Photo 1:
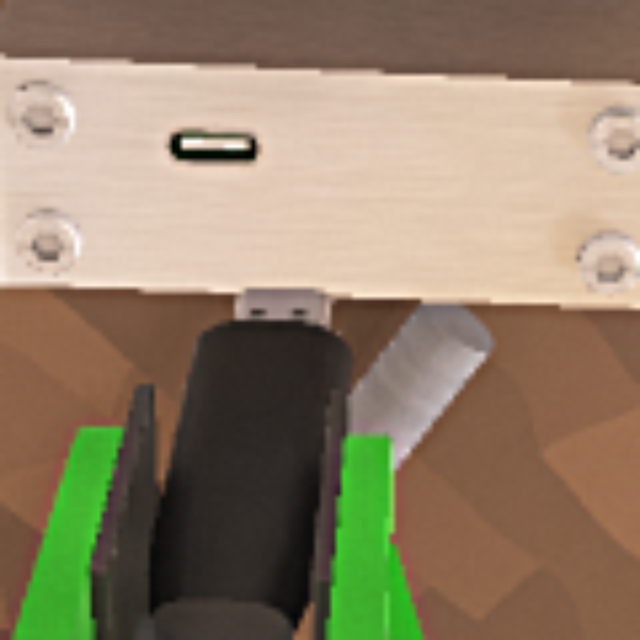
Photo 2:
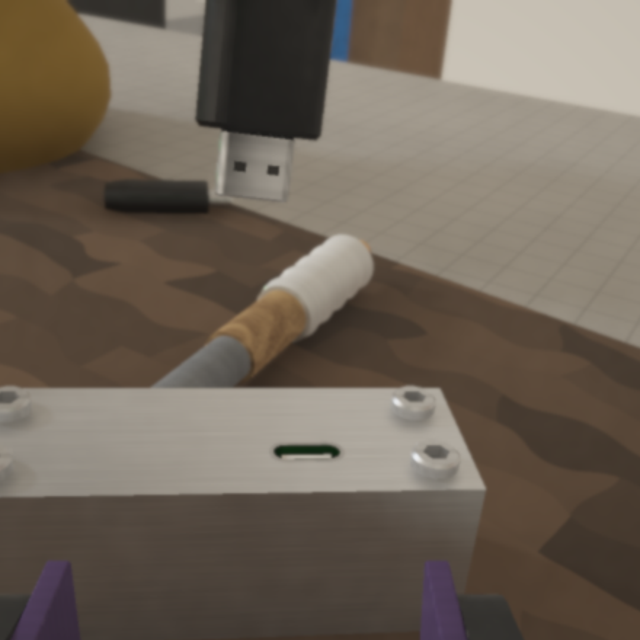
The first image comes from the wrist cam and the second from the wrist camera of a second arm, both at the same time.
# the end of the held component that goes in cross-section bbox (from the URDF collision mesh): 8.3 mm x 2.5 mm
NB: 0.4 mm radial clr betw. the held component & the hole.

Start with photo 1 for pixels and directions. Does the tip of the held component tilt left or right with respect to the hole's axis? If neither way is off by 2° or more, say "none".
Right

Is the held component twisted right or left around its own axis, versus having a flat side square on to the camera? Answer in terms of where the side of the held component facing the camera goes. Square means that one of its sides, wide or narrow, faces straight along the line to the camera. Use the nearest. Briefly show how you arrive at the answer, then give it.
Across its tip, its midline runs from [239, 297] to [331, 298]
Square to the camera, that would run from [239, 288] to [331, 307]
So it's rolled about 15° left
Answer: Left

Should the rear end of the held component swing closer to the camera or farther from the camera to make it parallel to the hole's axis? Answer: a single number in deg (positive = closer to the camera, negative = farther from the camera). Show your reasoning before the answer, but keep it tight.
Tip at [285, 297]
30 mm back along its center line: [236, 555]
If it were straight, that would be at [267, 479]
The difference has a component of 87.4 px farther from the camera
At about 10.75 px/mm, that's 87.4 / 10.75 = 8.1 mm
Its rear end leans asin(8.1 / 30) = 16° that way, so its tip points closer to the camera
Answer: +16

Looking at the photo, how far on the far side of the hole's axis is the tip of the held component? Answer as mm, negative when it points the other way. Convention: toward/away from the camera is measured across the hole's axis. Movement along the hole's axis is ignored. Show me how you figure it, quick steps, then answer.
Photo 1: tip at [285, 297], hole at [213, 147]
Photo 2: tip at [251, 198], hole at [306, 451]
Let g be the gap along the axis, d the offset away from photo 1's camera, and s the offset to the right in photo 1
s ≈ 8.5 mm
In photo 1 it looks 11.4 mm out along the axis: 0.41 g + 0.91 d - 0.04 s = 11.4
In photo 2 it looks 27.2 mm out along the axis: 0.81 g + 0.58 d - 0.02 s = 27.2
Solving: g = 36.2 mm, d = -3.4 mm
Answer: -3.4

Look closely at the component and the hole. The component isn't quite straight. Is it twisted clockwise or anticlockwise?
anticlockwise

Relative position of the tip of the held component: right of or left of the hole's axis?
Right
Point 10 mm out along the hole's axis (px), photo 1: [206, 190]
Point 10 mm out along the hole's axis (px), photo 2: [312, 388]
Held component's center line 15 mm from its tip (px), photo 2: [266, 56]
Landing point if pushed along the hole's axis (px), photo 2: [241, 462]
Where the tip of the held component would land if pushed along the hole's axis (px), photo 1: [302, 129]

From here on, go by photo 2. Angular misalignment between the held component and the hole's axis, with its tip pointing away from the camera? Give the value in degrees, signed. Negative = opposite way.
-16

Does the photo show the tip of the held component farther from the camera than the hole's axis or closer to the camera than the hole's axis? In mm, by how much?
3.3 mm closer
